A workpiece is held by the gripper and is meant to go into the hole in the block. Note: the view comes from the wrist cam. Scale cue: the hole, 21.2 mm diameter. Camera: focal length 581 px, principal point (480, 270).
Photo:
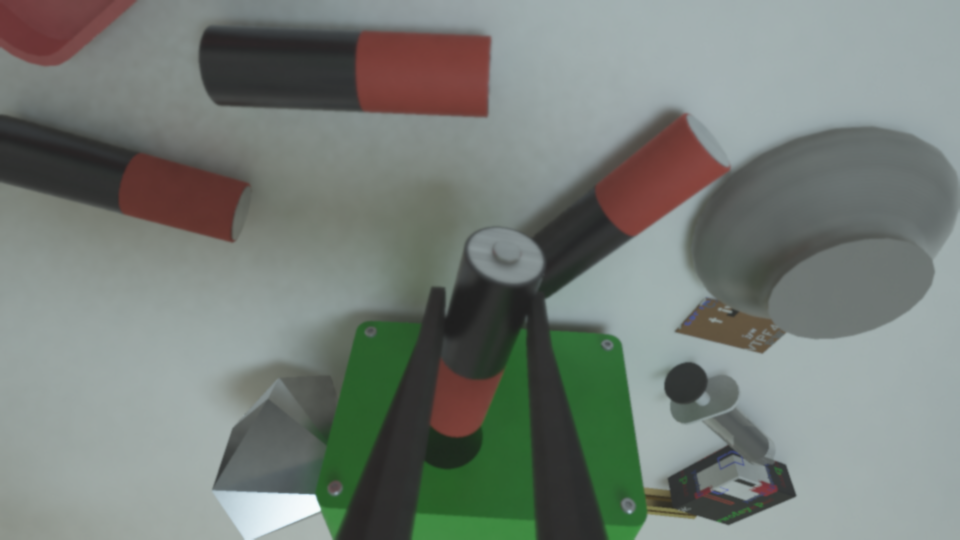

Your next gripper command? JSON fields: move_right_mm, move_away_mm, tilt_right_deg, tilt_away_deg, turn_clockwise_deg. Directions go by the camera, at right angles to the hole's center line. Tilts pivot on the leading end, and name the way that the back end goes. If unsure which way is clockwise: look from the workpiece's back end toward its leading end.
{"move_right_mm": -1.9, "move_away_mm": -2.6, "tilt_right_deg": -10, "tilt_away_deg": 1, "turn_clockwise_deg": 0}
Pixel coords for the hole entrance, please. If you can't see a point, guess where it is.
(448, 436)
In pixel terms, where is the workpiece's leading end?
(454, 408)
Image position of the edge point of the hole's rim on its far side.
(448, 405)
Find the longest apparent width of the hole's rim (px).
69
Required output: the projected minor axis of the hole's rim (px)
63
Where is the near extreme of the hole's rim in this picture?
(448, 469)
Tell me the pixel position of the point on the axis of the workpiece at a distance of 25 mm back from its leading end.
(470, 360)
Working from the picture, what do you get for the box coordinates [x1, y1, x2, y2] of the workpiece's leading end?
[423, 382, 484, 437]
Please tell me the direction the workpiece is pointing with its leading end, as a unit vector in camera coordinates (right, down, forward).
[-0.20, 0.68, 0.71]
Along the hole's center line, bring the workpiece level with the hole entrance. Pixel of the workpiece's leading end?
(454, 428)
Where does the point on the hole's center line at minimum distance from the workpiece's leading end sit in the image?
(447, 416)
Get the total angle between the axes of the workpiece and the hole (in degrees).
10
